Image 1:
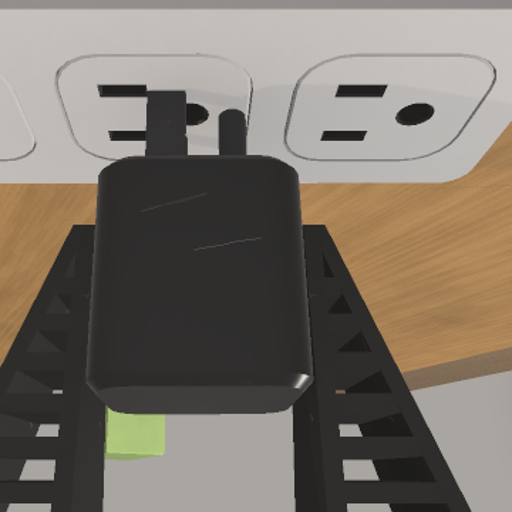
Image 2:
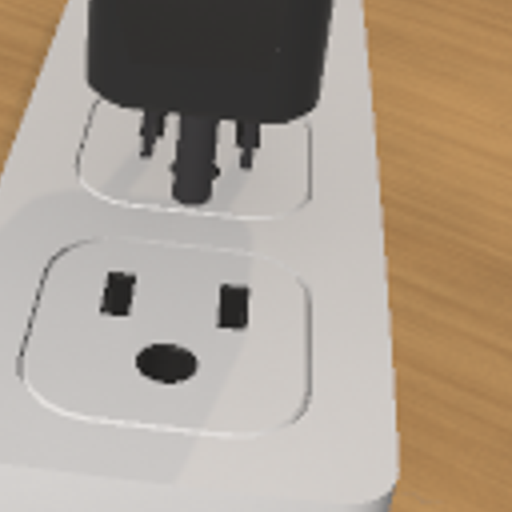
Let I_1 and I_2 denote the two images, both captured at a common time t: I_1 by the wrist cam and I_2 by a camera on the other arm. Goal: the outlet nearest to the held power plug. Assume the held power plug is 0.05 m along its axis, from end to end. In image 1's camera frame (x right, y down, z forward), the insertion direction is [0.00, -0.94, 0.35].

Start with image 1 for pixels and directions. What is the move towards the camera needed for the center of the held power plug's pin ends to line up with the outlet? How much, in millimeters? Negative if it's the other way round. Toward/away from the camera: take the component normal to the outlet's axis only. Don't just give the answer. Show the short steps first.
Image 1: tip at x=198, y=115, outlet at x=156, y=114
Image 2: tip at x=194, y=173, outlet at x=198, y=146
Let g be the gap along the axis, d the offset away from image 1's camera, and s the offset to the right in image 1
s ≈ 7.2 mm
In image 1 it looks -0.2 mm out along the axis: 0.81 g + 0.59 d - 0.02 s = -0.2
In image 2 it looks -0.1 mm across the axis (right is positive): -1.0 d - 0.06 s = -0.1
Solving: g = 0.2 mm, d = -0.3 mm
Final answer: -0.3

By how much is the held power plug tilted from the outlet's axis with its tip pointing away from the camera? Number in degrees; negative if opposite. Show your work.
If it were straight, the held power plug would be seen about 54° from end-on
It's seen about 54° from end-on
Its back end leans 54 - 54 = 0°
Final answer: 0

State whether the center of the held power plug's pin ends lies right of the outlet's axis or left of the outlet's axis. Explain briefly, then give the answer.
Tip at x=198, y=115, outlet at x=156, y=114
Gap along the axis ≈ 0.2 mm
Pushed straight in, it lands at x=198, y=114
Its miss has a component of 41.4 px right
Scale that way ≈ 5.74 px/mm
Offset = 41.4 / 5.74 = 7.2 mm
Final answer: right

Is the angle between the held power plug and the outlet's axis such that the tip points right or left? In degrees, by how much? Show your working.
Tip at x=198, y=115
30 mm back along its center line: x=198, y=275
If it were straight, that would be at x=198, y=276
The difference has a component of 0.8 px right
At about 6.37 px/mm, that's 0.8 / 6.37 = 0.1 mm
Its back end leans asin(0.1 / 30) = 0° that way
Final answer: 0°
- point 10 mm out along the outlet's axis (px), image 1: x=155, y=164
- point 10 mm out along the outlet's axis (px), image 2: x=204, y=78
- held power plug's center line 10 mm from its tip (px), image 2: x=201, y=104
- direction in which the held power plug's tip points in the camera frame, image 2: [-0.05, 0.82, 0.57]
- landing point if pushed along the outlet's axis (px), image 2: x=194, y=175
